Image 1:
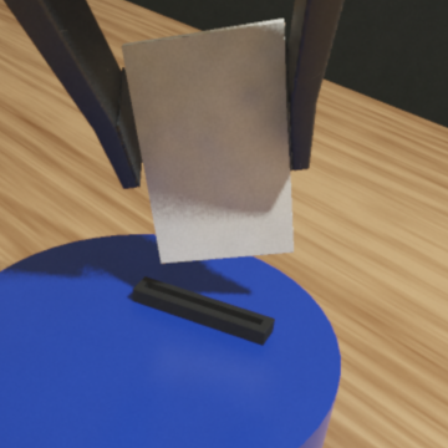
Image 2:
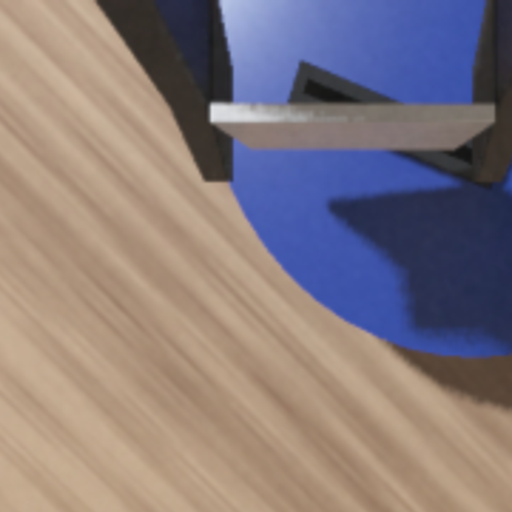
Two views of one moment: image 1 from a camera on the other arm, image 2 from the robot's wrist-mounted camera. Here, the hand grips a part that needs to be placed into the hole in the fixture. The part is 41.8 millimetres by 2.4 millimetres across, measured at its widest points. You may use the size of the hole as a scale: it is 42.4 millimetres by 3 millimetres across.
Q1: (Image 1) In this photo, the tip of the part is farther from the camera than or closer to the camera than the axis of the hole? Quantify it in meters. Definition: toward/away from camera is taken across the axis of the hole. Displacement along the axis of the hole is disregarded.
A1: Farther, 0.0052 m

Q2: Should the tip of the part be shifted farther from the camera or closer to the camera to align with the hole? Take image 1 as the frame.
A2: Closer

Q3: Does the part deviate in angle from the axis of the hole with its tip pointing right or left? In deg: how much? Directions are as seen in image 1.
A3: Right, 10°

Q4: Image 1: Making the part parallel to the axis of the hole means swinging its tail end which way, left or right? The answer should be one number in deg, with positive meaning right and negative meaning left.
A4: 10

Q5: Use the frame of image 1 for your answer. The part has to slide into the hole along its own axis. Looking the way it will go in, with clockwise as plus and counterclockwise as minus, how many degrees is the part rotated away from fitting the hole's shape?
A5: -21°

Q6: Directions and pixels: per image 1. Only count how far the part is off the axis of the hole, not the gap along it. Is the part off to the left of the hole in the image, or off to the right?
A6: It's off to the right.

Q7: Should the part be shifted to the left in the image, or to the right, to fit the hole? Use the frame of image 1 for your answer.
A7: It should be shifted to the left.

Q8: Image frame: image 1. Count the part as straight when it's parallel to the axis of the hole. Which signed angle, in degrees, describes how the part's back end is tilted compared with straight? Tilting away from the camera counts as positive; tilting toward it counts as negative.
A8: +4°

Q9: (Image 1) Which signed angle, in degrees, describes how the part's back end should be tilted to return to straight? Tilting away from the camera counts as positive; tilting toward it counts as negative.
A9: -4°
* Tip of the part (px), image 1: (226, 256)
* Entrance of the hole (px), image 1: (202, 302)
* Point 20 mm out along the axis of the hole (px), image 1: (205, 249)
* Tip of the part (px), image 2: (352, 143)
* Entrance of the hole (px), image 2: (394, 123)
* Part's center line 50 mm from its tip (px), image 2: (352, 121)
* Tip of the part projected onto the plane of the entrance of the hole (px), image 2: (365, 152)
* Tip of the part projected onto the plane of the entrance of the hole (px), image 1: (223, 294)
